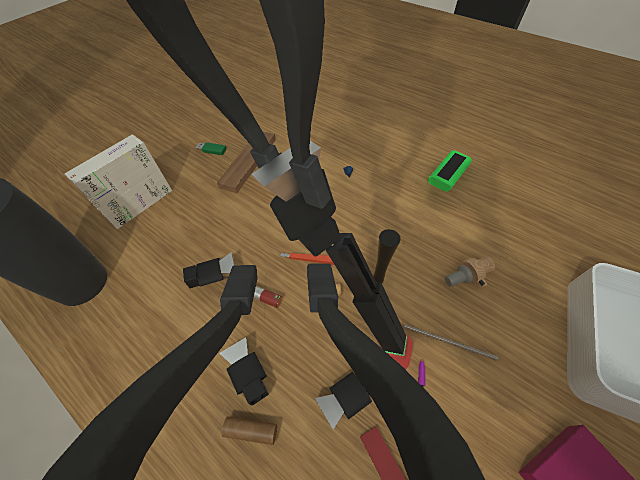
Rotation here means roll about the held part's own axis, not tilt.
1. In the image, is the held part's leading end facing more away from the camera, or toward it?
away

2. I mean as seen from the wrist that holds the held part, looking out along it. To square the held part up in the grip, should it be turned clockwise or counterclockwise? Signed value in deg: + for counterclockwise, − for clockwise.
19.7

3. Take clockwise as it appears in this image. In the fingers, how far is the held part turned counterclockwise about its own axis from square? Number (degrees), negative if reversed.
-19.7

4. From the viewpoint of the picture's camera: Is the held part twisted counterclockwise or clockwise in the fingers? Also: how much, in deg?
clockwise, 19.7°
